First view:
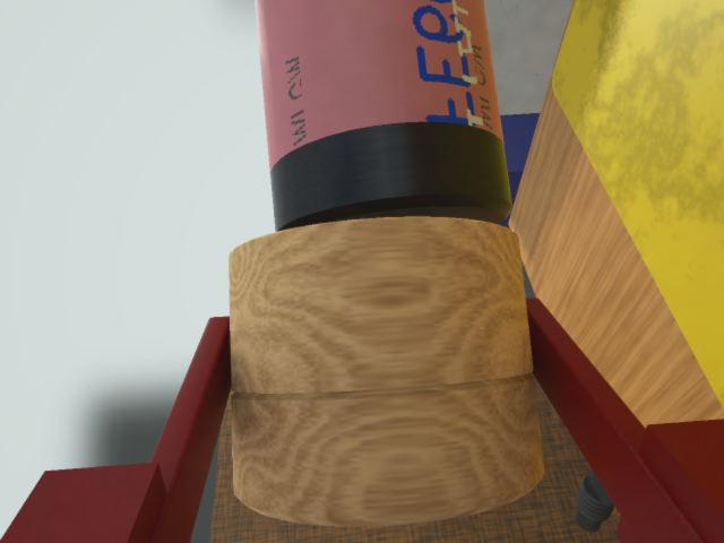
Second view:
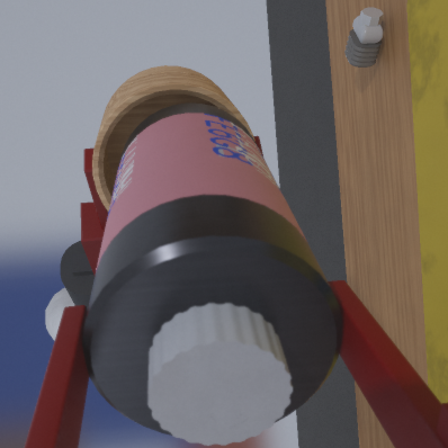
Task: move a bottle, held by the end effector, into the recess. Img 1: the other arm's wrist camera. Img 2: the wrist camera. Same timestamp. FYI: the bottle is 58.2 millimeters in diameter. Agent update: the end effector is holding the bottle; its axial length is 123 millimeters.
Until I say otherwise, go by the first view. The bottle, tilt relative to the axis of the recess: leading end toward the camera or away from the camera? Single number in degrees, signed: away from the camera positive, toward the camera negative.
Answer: +2
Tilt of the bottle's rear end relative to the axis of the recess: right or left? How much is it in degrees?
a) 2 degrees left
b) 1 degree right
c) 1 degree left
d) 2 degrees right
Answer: a
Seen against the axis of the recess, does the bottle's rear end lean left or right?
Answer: left
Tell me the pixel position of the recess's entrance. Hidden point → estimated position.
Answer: (373, 254)
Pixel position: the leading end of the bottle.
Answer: (393, 235)
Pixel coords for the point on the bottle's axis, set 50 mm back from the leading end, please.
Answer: (372, 47)
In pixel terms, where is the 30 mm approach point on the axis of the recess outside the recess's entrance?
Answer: (365, 140)
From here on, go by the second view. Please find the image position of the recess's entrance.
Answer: (176, 170)
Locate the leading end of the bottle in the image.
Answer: (190, 173)
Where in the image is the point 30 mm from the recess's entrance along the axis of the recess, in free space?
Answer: (182, 196)
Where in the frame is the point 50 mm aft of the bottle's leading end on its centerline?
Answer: (198, 229)
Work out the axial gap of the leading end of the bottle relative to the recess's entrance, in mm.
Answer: 4.5 mm
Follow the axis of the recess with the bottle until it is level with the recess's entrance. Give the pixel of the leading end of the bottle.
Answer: (189, 170)
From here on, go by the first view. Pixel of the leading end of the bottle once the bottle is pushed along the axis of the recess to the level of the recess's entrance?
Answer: (395, 252)
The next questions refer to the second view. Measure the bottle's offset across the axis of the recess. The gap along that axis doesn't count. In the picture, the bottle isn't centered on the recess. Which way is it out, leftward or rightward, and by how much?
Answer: Rightward, 5.3 mm
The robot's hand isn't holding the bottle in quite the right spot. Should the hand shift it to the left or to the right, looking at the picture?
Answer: It should shift it to the left.
